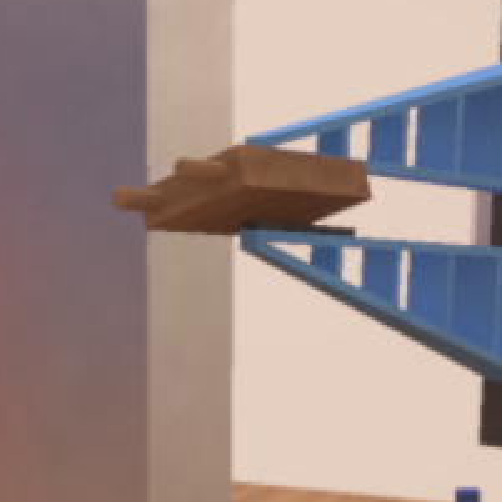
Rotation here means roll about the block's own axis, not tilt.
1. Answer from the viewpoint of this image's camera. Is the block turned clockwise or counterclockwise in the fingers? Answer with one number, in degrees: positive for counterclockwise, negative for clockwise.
20
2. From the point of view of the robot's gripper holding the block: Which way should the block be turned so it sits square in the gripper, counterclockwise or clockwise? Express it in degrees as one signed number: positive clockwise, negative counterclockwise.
-20
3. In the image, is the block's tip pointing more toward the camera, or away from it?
toward
